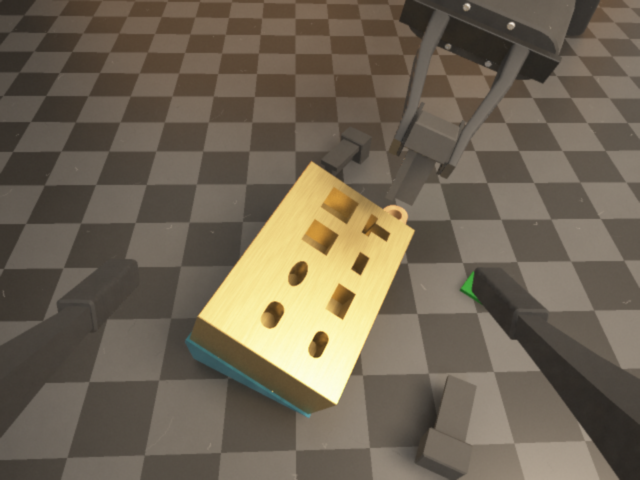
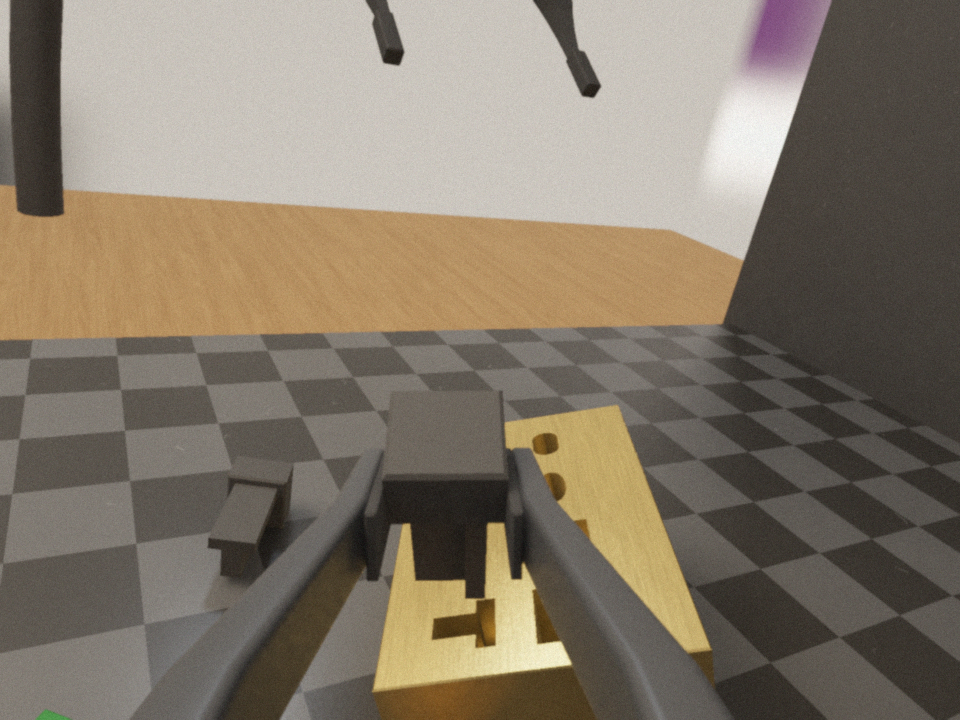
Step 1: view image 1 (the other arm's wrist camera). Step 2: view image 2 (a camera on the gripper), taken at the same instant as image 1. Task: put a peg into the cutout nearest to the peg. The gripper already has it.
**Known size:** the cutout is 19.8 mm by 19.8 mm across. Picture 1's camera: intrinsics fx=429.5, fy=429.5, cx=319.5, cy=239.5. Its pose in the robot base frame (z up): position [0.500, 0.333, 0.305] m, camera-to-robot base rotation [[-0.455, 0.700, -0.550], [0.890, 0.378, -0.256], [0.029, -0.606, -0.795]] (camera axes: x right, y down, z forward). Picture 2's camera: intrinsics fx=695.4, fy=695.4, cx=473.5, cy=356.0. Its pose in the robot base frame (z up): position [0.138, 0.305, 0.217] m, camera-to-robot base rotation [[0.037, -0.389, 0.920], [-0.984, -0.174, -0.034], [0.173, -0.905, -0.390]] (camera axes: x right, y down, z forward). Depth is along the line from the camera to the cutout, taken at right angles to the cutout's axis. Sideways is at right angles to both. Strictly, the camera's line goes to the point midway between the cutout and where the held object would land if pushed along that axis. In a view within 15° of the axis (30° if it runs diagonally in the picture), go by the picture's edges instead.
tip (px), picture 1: (400,197)
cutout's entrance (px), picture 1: (377,230)
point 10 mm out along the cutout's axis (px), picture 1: (383,223)
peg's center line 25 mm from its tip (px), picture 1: (416,167)
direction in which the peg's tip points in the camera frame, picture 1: [-0.30, 0.74, 0.60]
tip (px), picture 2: (450,567)
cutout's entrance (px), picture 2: (463,625)
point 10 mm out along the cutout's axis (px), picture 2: (457,599)
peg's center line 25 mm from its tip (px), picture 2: (448,513)
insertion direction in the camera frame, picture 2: [0.18, 0.91, 0.38]
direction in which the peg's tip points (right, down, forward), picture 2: [-0.01, 0.74, 0.67]
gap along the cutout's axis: 30.8 mm
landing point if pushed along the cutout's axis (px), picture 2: (470,650)
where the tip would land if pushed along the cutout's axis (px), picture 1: (380,219)
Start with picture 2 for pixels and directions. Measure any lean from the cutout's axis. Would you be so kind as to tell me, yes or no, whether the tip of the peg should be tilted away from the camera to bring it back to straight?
No
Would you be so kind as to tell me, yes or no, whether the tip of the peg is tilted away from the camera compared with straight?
Yes
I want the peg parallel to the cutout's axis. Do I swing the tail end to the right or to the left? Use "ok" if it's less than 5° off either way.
left
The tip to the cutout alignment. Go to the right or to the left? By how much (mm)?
0.2 mm left
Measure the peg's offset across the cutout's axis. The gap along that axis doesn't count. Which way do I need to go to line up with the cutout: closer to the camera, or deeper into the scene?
Deeper into the scene.
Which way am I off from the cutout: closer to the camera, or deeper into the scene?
Closer to the camera.
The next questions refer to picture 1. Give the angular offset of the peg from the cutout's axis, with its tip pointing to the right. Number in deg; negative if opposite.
14
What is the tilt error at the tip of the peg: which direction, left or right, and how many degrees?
Right, 14°
